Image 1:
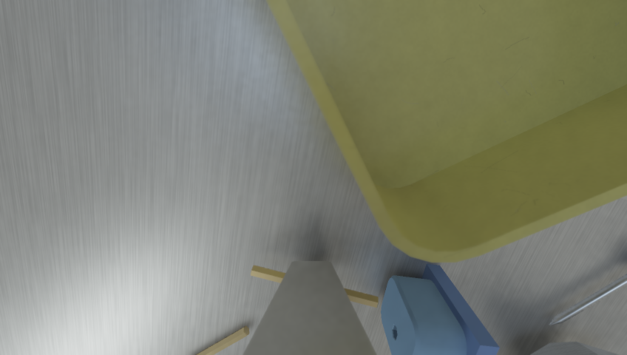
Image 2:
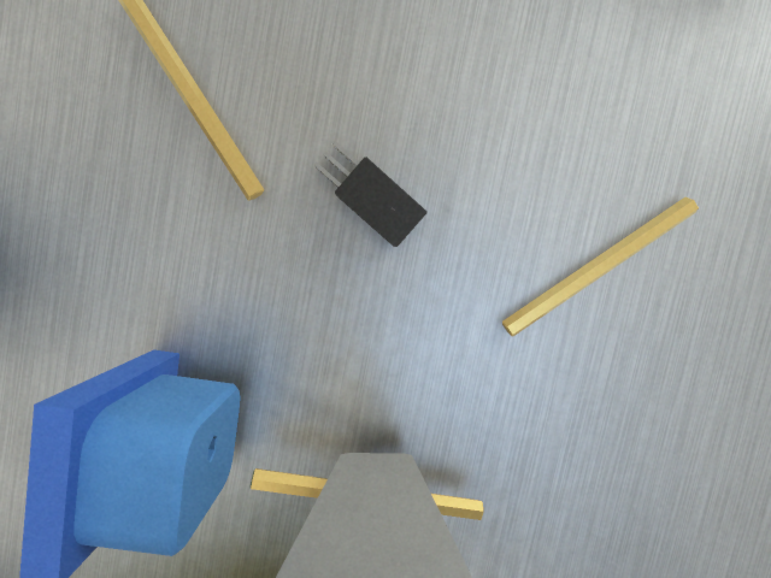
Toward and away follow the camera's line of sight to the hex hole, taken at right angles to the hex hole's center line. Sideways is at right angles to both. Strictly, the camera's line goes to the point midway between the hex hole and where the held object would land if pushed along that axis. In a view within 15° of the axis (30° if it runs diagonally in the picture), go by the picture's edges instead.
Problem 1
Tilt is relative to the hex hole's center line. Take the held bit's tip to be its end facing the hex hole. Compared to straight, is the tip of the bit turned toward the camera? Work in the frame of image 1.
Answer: Yes
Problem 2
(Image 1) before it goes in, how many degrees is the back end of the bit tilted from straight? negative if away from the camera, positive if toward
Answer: -2°
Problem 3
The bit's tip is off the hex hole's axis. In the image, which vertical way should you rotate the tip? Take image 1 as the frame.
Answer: Up
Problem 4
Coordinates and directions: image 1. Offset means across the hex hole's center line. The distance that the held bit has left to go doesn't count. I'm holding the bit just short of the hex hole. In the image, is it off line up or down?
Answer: up
